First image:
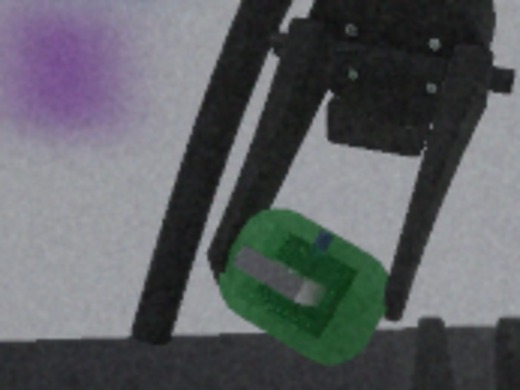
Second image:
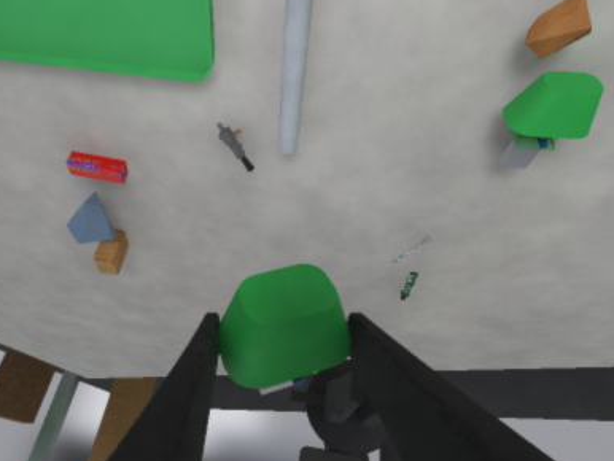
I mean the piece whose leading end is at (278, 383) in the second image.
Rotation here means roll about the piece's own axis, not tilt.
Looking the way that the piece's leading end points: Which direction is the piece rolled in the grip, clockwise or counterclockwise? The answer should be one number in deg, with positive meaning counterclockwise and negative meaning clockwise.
19
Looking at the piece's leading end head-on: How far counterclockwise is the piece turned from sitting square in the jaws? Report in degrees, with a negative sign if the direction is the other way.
-19
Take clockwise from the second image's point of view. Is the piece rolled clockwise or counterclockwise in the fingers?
Counterclockwise
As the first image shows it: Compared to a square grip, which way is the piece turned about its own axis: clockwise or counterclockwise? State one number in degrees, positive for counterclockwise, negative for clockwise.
-19
